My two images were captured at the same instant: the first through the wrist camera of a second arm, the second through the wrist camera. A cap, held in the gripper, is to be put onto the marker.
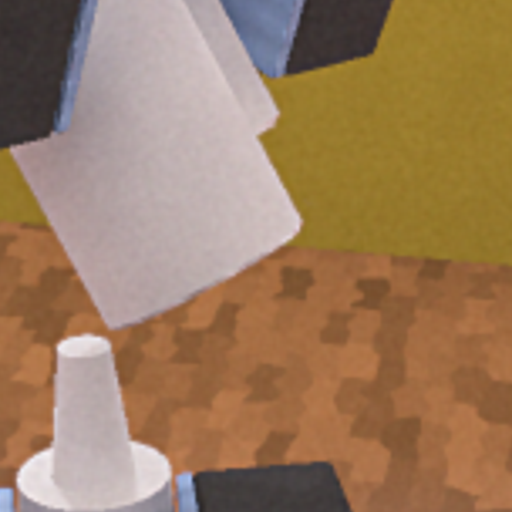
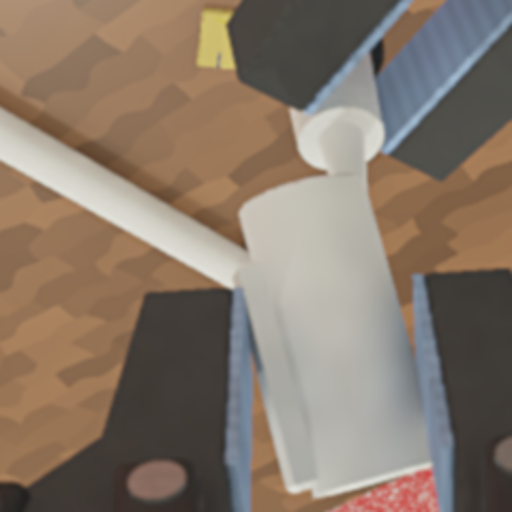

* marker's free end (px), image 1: (83, 346)
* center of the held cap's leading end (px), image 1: (206, 278)
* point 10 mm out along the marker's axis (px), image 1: (72, 198)
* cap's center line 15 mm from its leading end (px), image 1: (90, 66)
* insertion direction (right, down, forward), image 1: [0.07, 0.90, 0.43]
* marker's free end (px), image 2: (352, 195)
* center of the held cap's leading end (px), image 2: (301, 195)
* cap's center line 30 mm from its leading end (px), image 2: (376, 469)
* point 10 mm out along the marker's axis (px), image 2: (366, 262)
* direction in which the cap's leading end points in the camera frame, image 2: [-0.26, -0.94, 0.21]
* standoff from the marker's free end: 4.0 mm
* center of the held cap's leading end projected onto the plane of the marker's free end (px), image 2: (296, 169)
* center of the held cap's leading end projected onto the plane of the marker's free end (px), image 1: (209, 336)
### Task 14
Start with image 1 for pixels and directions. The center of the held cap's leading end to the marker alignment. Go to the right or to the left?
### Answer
left
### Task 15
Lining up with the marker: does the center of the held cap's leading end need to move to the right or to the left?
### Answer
left
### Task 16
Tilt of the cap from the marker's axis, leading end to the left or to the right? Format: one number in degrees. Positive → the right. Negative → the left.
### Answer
25.0
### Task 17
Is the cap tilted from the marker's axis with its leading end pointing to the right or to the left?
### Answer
right
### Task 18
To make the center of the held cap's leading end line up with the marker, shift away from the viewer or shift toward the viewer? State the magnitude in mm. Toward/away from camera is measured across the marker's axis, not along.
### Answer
toward, 0.3 mm
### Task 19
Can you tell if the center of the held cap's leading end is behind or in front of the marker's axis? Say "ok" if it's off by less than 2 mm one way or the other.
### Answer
ok
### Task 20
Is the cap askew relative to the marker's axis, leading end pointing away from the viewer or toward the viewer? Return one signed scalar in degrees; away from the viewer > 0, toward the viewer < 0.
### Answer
-17.3
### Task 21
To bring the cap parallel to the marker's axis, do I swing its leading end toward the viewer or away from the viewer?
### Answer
away
